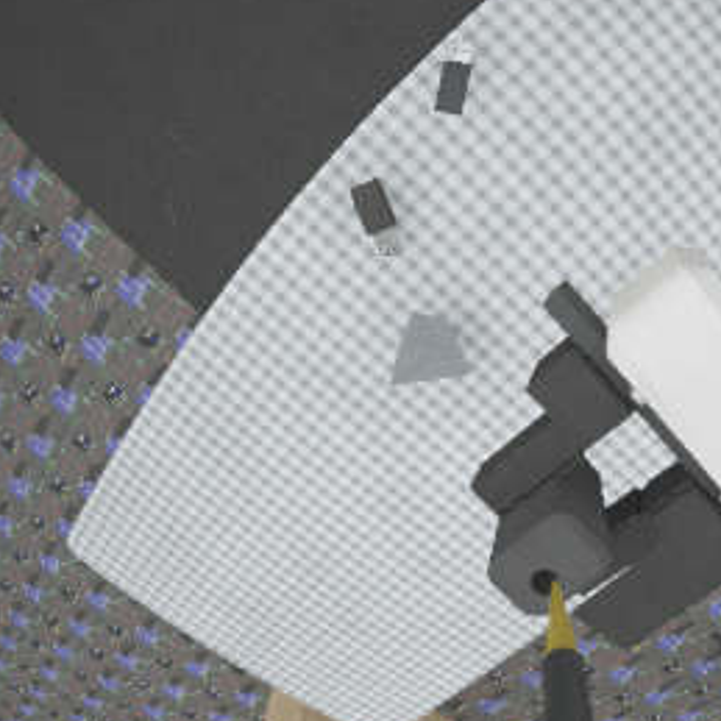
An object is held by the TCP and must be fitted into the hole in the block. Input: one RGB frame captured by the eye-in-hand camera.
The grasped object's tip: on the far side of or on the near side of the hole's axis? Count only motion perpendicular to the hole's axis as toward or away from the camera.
Near side
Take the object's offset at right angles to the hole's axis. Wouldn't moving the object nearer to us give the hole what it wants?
No
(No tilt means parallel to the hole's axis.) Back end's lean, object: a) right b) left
a
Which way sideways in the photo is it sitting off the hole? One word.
right
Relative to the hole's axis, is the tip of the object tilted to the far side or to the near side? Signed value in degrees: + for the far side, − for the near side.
3
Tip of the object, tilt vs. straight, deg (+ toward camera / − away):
-3°
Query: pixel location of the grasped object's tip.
(555, 583)
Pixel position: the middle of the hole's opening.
(545, 582)
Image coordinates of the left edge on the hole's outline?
(529, 581)
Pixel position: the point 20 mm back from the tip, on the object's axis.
(560, 634)
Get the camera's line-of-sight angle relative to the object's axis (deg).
29°
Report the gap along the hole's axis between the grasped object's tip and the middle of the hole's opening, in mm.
11.6 mm
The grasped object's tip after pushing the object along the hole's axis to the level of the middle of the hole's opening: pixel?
(556, 556)
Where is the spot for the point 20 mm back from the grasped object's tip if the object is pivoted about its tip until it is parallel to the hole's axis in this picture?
(553, 638)
